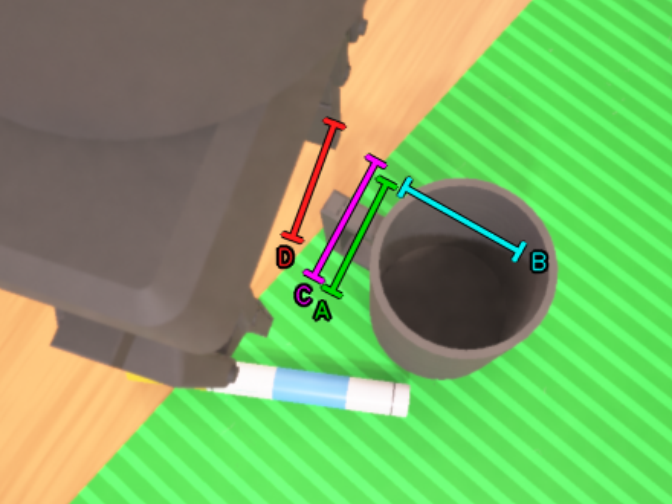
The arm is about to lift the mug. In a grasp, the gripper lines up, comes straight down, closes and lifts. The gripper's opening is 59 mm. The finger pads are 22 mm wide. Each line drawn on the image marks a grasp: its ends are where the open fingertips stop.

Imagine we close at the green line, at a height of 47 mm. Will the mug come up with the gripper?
Yes
